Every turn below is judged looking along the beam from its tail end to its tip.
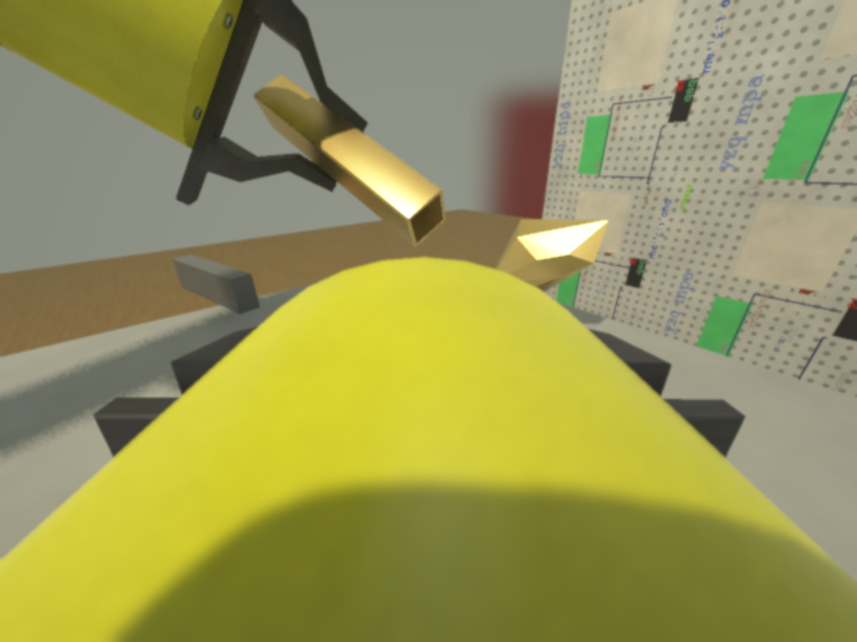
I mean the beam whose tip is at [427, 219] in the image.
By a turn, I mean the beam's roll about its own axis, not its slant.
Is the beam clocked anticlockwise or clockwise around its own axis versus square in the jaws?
Anticlockwise
